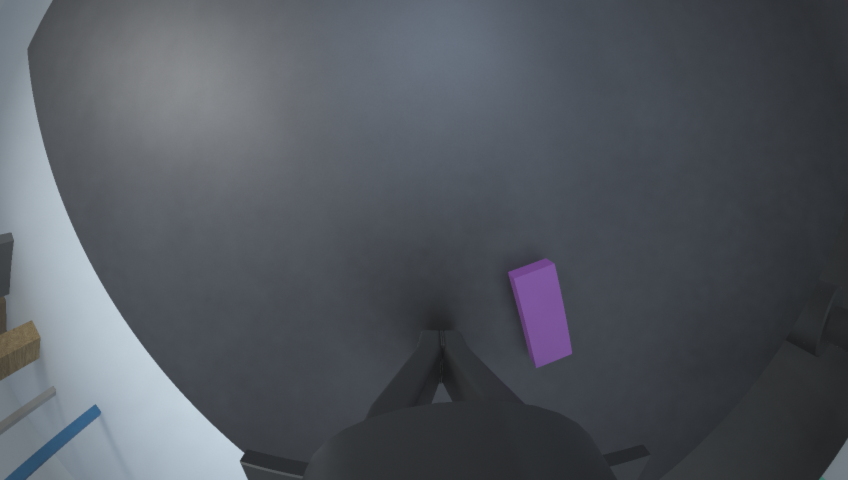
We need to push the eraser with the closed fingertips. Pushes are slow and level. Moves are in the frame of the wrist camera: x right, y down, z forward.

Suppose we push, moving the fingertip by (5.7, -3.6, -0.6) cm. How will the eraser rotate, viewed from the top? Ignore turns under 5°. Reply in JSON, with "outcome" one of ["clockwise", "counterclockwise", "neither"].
{"outcome": "clockwise"}

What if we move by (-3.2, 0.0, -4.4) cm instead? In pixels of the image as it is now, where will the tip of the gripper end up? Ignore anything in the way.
(358, 387)

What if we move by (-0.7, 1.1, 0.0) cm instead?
(426, 370)
